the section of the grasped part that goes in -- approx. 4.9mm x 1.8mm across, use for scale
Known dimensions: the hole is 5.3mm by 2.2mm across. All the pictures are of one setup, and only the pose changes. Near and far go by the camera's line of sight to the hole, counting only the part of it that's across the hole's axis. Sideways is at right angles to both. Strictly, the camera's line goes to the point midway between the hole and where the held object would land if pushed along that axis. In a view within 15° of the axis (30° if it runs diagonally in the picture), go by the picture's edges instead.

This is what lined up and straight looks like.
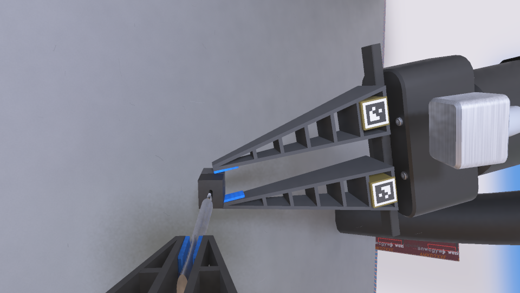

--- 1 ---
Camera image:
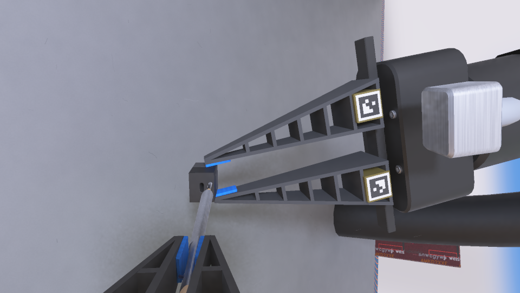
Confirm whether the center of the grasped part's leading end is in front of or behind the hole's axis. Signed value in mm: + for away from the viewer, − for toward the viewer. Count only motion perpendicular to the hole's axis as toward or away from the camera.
-3.4
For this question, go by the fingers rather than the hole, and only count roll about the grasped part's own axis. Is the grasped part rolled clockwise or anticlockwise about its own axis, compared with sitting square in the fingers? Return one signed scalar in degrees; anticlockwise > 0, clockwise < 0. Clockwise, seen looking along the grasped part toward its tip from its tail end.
-20
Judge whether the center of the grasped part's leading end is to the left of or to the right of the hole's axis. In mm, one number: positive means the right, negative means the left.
3.6
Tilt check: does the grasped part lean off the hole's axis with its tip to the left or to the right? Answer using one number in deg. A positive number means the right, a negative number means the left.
-3
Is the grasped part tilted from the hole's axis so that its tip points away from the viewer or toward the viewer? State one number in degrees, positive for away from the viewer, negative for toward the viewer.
-7
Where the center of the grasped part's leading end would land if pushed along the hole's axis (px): (210, 184)
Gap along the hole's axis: 3.2 mm

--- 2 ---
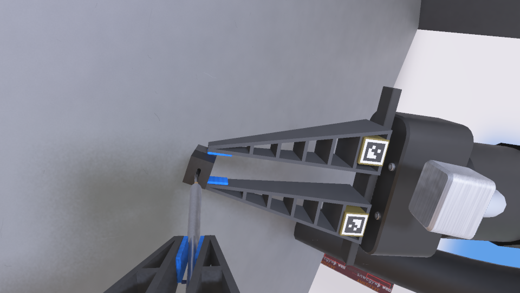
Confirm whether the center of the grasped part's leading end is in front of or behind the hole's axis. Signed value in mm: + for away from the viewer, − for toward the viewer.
-1.5
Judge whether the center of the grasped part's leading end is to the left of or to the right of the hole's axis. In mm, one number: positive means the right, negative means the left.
0.5
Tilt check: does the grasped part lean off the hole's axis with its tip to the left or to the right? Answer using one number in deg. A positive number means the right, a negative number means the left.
-10
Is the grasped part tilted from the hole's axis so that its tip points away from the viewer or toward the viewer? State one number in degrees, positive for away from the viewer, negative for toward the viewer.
-4
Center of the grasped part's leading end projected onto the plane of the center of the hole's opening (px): (199, 171)
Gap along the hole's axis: 11.8 mm

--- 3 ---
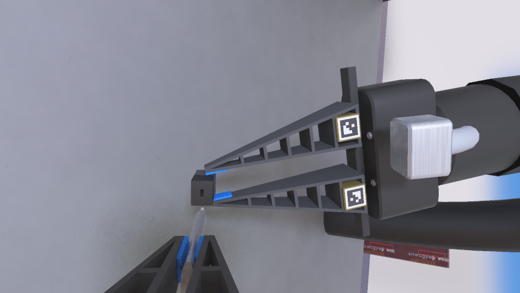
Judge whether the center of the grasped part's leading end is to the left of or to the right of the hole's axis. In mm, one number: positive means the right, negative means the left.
3.7
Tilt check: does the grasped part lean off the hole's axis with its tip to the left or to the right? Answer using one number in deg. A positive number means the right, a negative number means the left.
-1
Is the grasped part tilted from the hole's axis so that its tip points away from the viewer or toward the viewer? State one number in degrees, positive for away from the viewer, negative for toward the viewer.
9
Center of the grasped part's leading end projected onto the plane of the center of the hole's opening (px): (207, 193)
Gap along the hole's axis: 30.0 mm

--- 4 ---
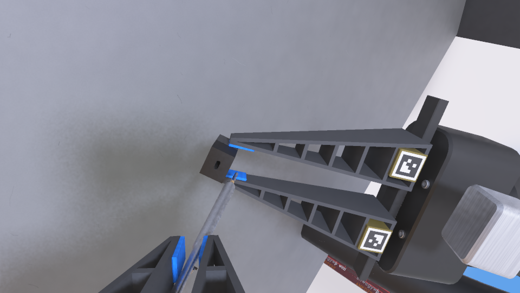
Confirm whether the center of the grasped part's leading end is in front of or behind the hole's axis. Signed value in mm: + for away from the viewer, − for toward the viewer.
0.7
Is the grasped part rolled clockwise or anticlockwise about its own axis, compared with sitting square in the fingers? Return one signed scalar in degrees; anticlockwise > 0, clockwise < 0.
-29
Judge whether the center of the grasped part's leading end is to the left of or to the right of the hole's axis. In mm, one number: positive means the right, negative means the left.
11.0
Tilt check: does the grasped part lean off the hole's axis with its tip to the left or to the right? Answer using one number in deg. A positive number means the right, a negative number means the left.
4
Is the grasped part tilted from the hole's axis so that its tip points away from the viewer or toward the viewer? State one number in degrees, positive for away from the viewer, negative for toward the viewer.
-10
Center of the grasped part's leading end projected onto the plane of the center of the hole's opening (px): (235, 174)
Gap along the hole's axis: 2.3 mm

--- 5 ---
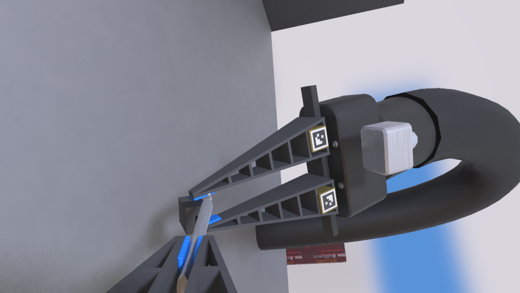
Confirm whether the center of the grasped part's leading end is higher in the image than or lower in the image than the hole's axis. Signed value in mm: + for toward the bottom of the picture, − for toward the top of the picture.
-18.5
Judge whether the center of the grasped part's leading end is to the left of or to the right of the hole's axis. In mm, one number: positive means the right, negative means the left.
2.6
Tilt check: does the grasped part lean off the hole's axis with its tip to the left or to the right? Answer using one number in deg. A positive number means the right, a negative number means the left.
20
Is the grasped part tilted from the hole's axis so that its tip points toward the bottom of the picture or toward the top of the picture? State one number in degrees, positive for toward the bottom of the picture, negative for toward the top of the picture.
-5
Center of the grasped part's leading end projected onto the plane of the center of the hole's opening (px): (201, 189)
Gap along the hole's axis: 20.4 mm

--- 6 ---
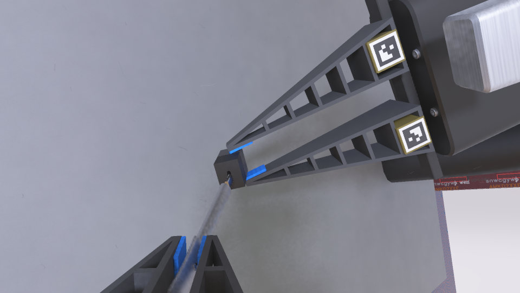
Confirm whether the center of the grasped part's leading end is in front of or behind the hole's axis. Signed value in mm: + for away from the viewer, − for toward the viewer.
-1.5
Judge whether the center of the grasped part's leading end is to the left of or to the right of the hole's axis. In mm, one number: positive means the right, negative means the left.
1.2
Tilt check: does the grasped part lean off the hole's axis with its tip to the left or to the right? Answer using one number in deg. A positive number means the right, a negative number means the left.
4
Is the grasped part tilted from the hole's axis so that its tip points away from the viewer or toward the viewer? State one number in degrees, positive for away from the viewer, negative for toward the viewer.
-8
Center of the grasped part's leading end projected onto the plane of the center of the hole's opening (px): (232, 173)
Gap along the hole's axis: 5.9 mm

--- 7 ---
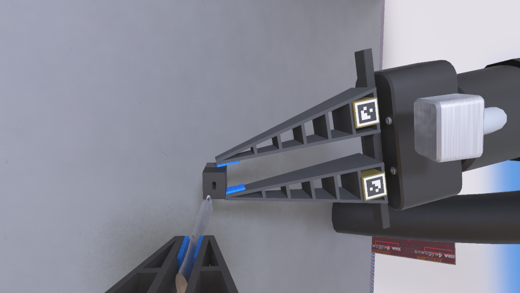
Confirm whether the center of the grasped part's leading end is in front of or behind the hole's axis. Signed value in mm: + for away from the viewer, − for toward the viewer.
1.8
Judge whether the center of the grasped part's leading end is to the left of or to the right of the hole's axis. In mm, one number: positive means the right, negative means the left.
-0.5
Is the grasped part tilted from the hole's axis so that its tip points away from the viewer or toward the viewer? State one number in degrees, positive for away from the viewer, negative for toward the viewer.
1
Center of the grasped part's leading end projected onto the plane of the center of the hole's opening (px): (212, 188)
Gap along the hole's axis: 18.9 mm
